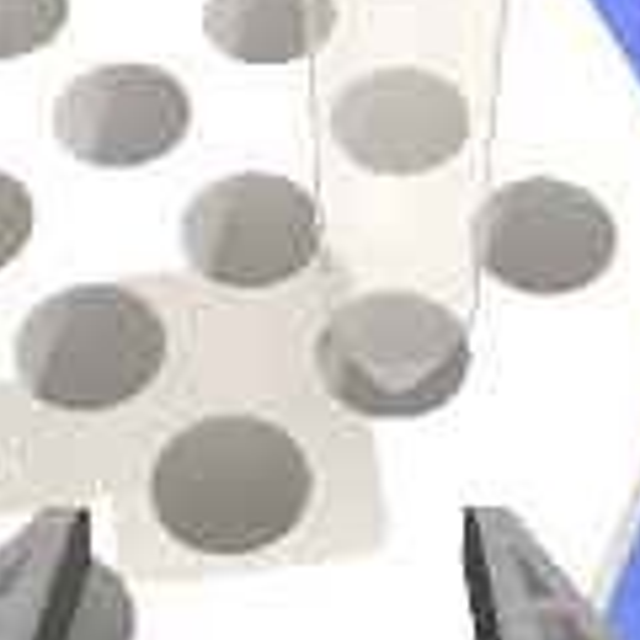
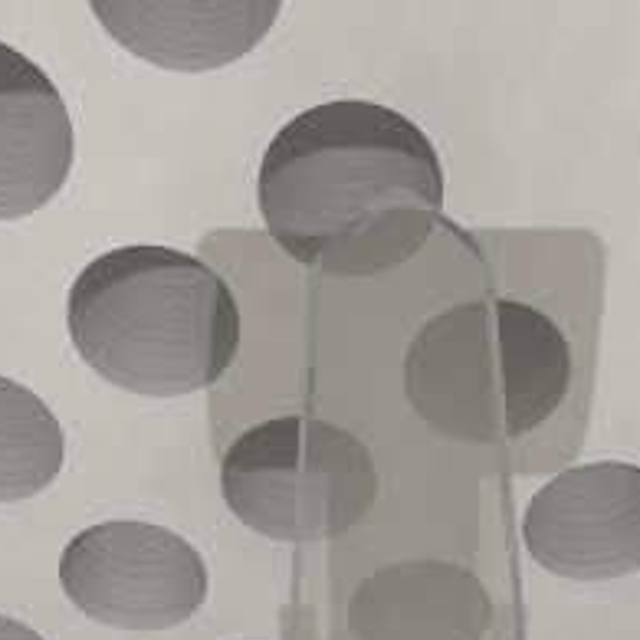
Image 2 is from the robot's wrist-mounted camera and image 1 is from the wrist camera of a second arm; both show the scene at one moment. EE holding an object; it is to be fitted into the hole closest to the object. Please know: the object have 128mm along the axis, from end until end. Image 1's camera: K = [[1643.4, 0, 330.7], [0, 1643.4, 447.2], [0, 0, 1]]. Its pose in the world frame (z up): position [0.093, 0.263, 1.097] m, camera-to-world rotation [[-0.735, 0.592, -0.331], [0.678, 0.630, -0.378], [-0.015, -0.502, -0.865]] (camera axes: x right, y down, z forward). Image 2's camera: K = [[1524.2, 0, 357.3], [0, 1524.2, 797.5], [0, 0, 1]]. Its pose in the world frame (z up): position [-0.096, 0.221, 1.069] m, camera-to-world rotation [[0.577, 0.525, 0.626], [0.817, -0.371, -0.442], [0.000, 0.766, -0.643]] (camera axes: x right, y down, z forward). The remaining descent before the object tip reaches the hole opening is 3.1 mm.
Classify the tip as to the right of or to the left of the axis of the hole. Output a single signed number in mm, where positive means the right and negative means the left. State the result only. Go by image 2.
6.5

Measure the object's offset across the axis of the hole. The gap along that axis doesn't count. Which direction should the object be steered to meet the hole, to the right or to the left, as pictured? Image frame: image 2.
It should be steered to the left.

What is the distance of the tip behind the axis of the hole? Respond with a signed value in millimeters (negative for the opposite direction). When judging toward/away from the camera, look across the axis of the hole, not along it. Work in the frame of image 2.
0.6

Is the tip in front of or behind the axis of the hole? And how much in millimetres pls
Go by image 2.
behind, 0.6 mm

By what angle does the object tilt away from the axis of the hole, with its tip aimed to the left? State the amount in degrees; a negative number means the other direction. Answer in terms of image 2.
0

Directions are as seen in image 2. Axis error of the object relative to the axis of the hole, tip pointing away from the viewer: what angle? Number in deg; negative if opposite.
0
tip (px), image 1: (397, 376)
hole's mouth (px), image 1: (393, 353)
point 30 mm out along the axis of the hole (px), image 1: (397, 239)
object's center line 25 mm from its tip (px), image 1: (399, 282)
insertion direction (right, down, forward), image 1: [0.02, 0.50, 0.86]
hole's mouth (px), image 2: (350, 192)
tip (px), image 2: (399, 208)
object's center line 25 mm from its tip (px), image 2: (401, 314)
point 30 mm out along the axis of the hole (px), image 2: (349, 318)
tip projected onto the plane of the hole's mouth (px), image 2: (398, 195)
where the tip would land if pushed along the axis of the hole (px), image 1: (396, 387)
